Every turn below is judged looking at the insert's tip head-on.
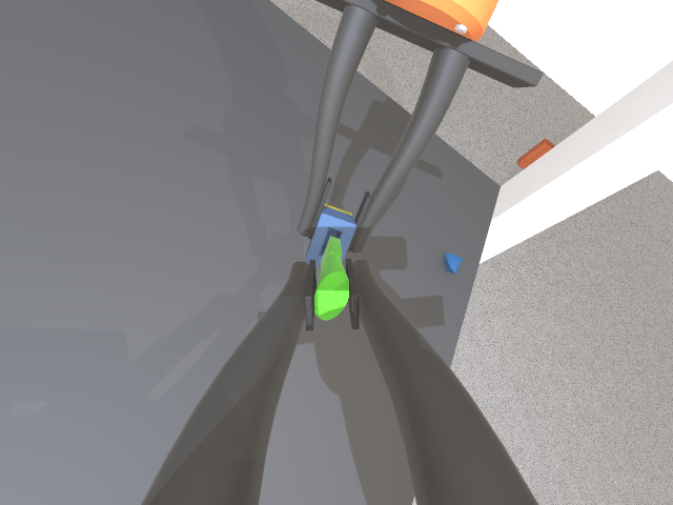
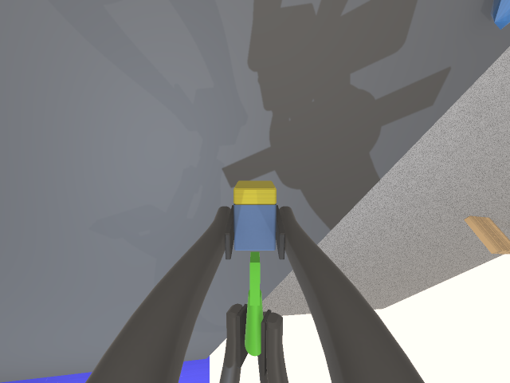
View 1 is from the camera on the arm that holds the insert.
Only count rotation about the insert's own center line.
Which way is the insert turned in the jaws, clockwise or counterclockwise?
Counterclockwise

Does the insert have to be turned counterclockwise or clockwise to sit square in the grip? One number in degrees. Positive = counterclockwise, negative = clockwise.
-21
